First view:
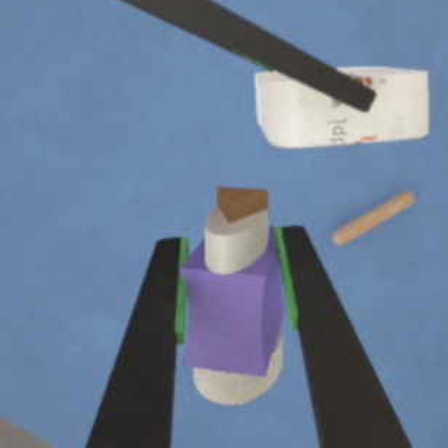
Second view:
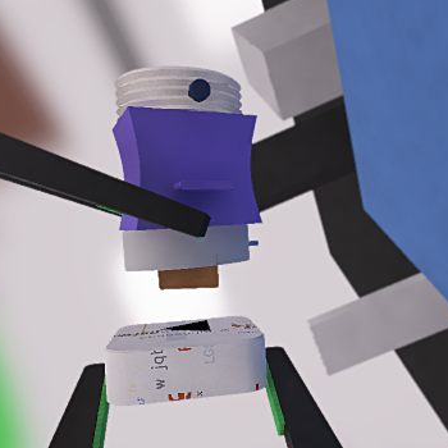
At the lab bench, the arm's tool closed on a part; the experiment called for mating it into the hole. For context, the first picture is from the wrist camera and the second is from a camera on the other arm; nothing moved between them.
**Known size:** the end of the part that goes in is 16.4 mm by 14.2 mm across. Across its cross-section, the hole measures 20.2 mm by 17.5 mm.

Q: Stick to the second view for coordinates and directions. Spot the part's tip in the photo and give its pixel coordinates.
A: [192, 286]

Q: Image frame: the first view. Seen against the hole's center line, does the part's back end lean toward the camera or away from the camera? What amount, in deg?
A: 0°

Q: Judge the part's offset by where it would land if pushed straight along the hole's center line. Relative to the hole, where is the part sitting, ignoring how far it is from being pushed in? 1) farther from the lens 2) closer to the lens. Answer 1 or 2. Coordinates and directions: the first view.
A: 2

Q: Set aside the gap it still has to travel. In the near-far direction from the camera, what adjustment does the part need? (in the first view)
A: Move it farther from the camera.

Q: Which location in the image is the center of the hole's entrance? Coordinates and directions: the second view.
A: [192, 326]

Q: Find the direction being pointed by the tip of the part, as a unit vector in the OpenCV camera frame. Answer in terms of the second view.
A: [0.05, 1.00, 0.06]

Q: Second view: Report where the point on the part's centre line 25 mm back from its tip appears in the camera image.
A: [186, 196]

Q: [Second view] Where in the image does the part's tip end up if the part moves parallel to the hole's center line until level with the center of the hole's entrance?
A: [196, 351]

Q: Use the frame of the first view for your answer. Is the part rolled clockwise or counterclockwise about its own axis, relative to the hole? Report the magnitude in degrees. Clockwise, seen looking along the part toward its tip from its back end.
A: Counterclockwise, 18°

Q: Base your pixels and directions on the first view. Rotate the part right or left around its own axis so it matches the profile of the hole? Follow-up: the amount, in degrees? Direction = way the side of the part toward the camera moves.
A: Right, 18°

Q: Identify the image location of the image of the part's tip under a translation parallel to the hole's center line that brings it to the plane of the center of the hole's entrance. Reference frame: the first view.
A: [234, 132]

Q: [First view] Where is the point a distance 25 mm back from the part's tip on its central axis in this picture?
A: [238, 272]

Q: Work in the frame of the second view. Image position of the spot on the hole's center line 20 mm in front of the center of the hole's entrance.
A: [188, 271]

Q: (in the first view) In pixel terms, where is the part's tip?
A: [238, 192]

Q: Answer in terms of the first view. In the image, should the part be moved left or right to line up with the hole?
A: Right

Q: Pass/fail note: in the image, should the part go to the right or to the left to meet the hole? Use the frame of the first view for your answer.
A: To the right

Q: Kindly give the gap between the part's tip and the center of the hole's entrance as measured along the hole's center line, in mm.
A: 18.1 mm

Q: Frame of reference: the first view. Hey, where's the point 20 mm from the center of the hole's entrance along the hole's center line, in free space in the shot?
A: [351, 188]

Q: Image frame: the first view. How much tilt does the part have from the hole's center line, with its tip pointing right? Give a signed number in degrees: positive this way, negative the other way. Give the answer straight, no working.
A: 3

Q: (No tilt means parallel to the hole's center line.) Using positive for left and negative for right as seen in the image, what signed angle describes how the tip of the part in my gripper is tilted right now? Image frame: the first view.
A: -3°

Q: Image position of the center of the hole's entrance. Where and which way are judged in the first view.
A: [349, 123]
